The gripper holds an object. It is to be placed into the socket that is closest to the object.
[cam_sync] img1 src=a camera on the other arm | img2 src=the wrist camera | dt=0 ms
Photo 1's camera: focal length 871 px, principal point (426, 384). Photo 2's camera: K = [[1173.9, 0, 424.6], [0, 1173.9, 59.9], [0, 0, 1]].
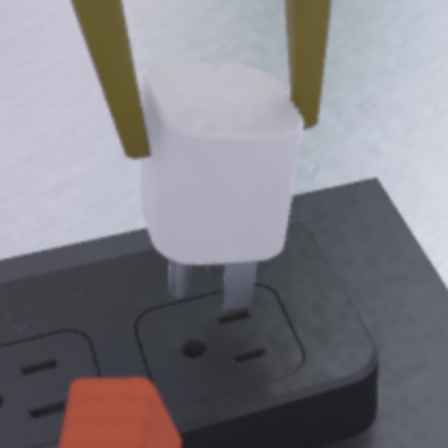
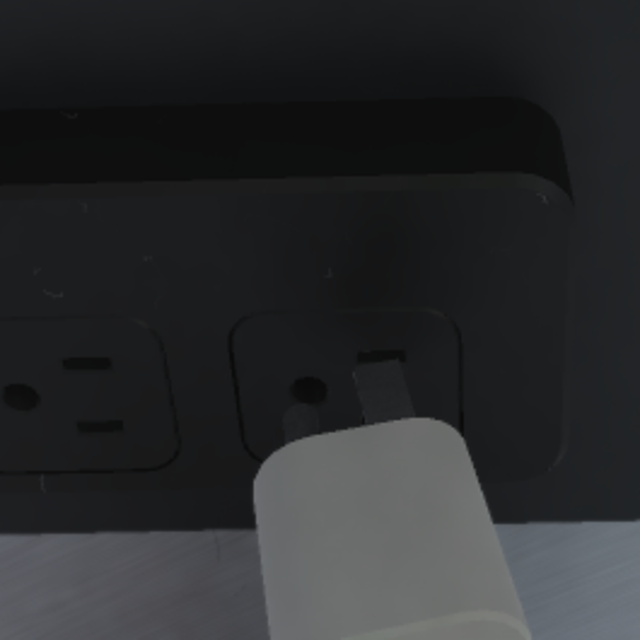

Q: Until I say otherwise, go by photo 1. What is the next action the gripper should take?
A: Swing the object's rear end 12° to the left and 3° toward the viewer, pivoting on its tip. Shift the object 1 mm to the right and 7 mm toward the viewer. Then push it straight in.
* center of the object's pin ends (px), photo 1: (205, 290)
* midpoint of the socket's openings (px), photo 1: (219, 341)
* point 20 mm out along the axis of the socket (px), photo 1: (207, 276)
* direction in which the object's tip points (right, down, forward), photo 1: [-0.24, 0.70, 0.67]
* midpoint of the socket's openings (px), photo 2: (348, 391)
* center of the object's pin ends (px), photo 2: (341, 406)
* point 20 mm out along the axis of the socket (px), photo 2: (340, 499)
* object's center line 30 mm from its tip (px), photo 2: (381, 585)
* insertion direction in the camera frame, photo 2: [0.00, -0.48, 0.88]
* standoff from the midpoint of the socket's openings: 10 mm
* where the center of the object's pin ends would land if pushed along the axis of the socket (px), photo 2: (345, 357)
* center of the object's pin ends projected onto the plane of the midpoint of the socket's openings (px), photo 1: (211, 321)
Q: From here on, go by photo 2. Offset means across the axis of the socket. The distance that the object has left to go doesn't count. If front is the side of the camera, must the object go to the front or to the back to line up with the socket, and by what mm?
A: To the back, 7 mm.
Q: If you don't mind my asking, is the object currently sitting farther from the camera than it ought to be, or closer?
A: closer
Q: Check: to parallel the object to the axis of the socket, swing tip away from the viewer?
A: no
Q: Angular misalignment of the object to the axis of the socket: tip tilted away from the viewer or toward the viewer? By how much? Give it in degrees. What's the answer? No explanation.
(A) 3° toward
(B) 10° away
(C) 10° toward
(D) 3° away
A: D
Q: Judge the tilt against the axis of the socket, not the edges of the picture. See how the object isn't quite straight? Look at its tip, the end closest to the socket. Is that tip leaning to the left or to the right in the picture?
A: Left
